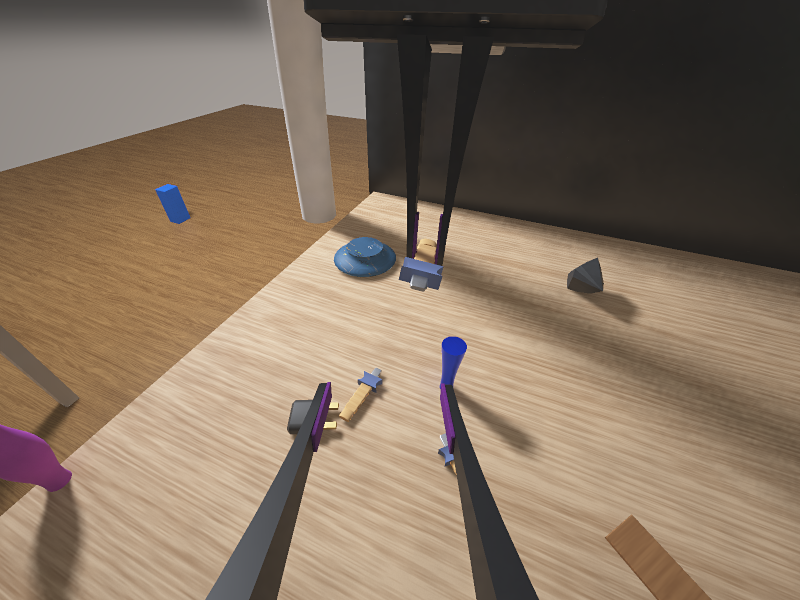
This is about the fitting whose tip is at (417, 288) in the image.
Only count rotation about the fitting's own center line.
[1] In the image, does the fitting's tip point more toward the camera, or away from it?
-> Toward
